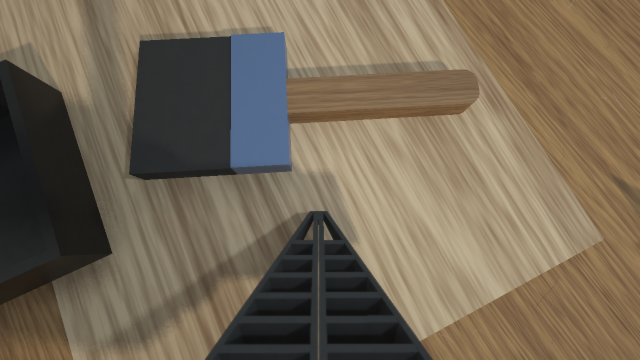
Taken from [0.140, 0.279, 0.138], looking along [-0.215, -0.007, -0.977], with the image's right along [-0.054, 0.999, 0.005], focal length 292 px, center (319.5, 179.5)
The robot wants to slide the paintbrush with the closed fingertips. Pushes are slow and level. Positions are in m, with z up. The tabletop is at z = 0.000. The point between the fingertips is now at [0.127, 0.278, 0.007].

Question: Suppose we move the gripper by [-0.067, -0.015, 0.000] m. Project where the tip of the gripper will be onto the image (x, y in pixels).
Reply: [296, 78]

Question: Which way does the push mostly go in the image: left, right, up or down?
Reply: up

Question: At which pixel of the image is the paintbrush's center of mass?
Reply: [267, 102]

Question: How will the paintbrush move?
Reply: It slides, and turns counterclockwise by about 10° (seen from above).
